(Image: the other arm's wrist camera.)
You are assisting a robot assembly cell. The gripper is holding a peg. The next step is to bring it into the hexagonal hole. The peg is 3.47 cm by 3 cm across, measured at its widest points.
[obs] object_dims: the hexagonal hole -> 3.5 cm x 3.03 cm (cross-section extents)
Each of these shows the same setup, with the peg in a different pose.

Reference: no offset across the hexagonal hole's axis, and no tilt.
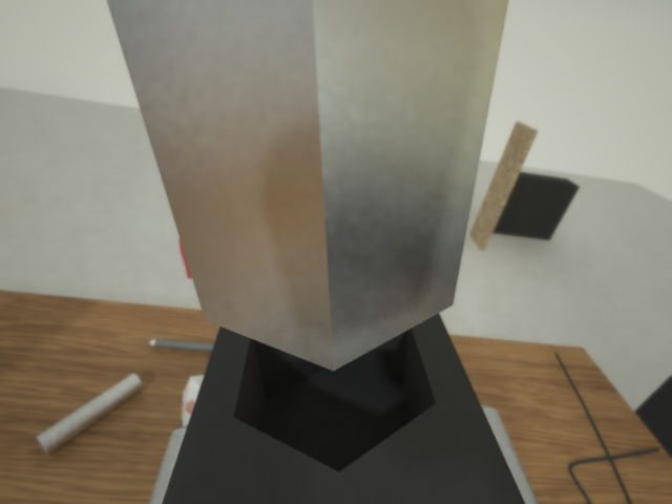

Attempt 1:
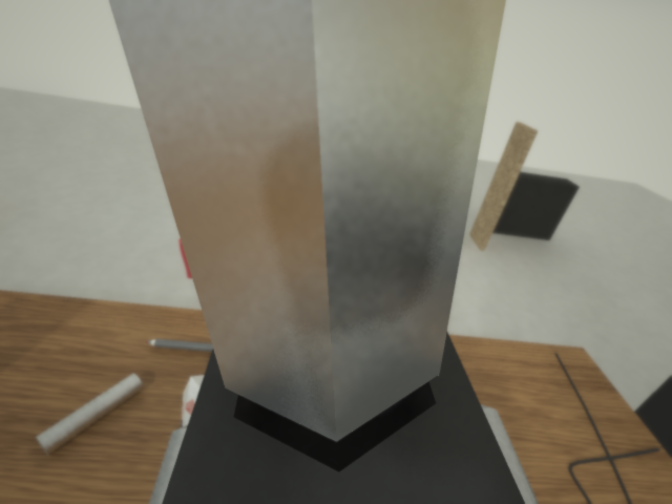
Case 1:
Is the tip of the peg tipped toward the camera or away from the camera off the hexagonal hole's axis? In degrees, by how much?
0°
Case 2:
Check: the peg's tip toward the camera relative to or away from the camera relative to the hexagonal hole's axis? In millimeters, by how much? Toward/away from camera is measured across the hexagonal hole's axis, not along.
away, 0.1 mm
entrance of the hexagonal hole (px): [333, 363]
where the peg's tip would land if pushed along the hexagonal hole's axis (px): [332, 363]
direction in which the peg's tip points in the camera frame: [0.03, 0.85, 0.52]

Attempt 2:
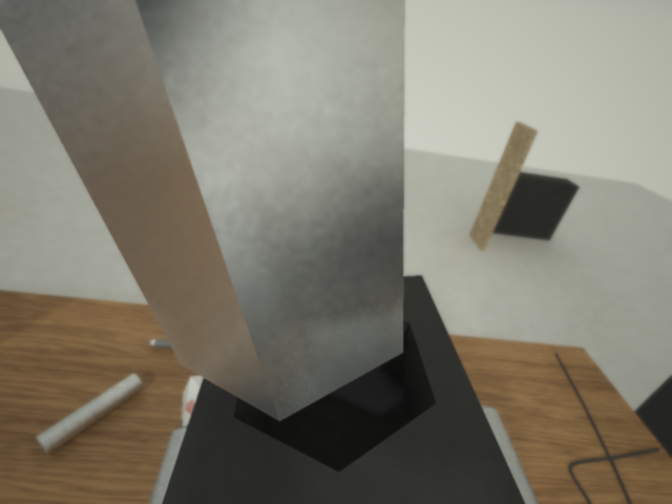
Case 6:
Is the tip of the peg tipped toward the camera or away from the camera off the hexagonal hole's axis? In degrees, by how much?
away, 2°
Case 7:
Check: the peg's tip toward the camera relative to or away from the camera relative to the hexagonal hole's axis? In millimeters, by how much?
away, 0.6 mm
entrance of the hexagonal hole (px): [333, 363]
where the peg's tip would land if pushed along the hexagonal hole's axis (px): [302, 364]
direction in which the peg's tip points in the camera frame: [0.10, 0.83, 0.55]

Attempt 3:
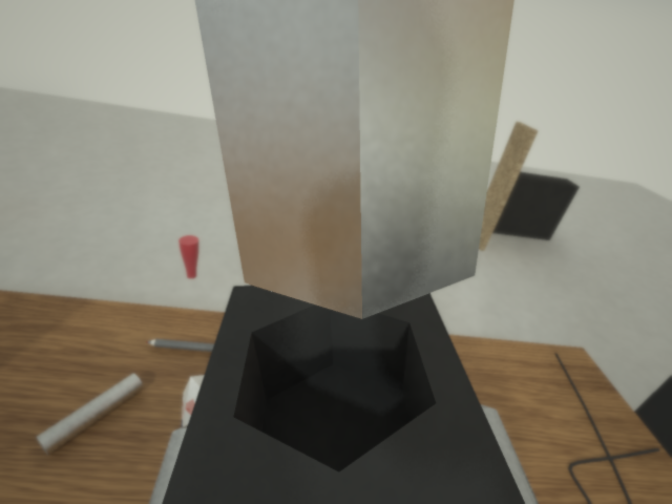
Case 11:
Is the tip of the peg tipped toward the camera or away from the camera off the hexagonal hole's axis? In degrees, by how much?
toward, 7°
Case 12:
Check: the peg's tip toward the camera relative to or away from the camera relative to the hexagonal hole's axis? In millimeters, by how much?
away, 4.7 mm
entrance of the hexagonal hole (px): [333, 363]
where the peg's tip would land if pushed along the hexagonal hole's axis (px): [356, 342]
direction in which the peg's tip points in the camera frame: [0.04, 0.91, 0.42]

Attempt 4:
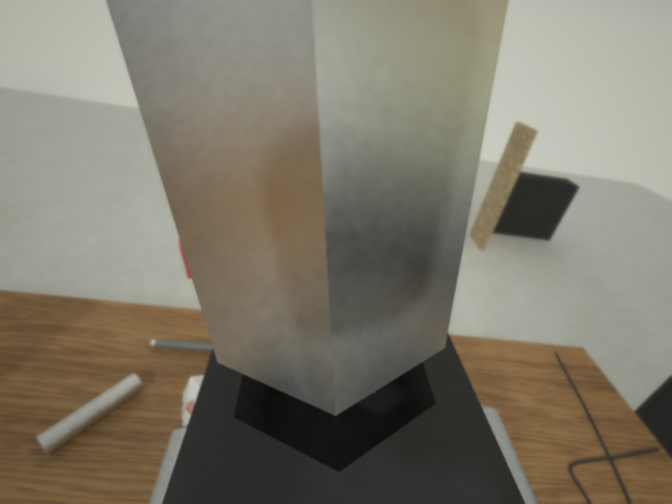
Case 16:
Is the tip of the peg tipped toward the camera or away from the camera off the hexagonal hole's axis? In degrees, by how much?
0°
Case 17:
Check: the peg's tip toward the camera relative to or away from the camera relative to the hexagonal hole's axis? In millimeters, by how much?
0.0 mm
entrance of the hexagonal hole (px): [333, 363]
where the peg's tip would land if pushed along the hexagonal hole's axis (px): [332, 363]
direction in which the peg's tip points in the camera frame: [0.03, 0.85, 0.53]

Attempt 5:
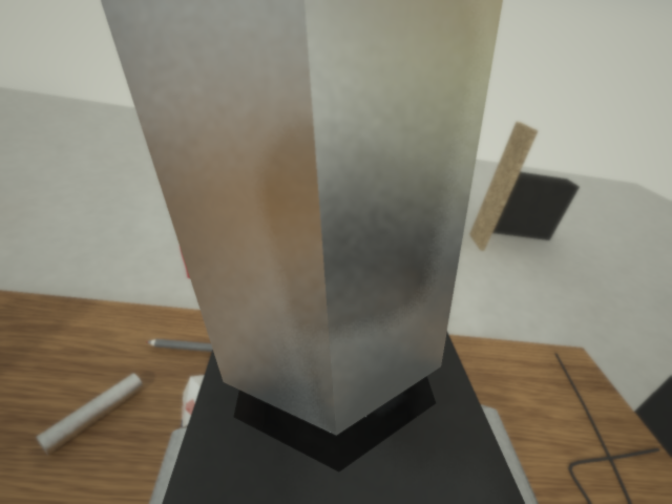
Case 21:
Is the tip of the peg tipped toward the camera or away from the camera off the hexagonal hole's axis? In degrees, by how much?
0°
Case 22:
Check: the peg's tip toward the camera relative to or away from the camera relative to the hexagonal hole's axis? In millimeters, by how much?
0.0 mm
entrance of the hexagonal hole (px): [333, 363]
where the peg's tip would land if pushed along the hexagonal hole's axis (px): [332, 363]
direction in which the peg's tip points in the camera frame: [0.04, 0.85, 0.52]

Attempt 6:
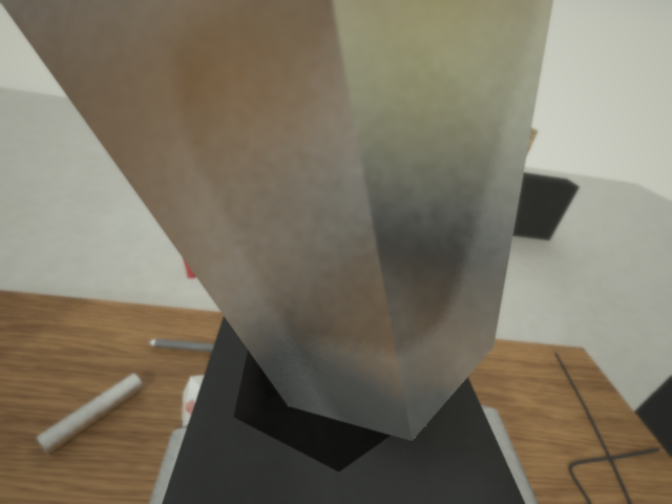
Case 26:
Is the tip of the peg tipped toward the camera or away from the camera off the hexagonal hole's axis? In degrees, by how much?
away, 12°
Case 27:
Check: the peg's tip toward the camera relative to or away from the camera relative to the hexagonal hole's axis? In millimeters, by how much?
away, 0.5 mm
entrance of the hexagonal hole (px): [333, 363]
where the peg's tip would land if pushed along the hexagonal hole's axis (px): [373, 361]
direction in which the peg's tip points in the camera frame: [0.21, 0.71, 0.67]

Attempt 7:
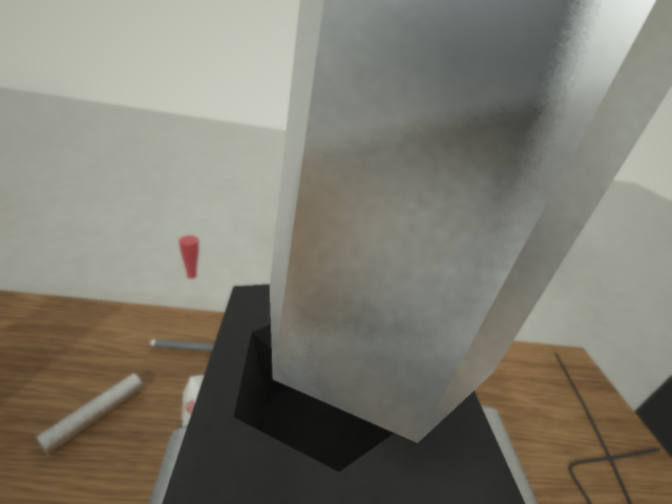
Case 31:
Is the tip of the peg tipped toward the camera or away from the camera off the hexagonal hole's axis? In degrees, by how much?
toward, 1°
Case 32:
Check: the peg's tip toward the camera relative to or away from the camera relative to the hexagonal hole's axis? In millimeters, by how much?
toward, 2.5 mm
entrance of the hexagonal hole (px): [333, 363]
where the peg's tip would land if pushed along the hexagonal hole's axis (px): [372, 375]
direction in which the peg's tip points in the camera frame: [-0.18, 0.84, 0.51]
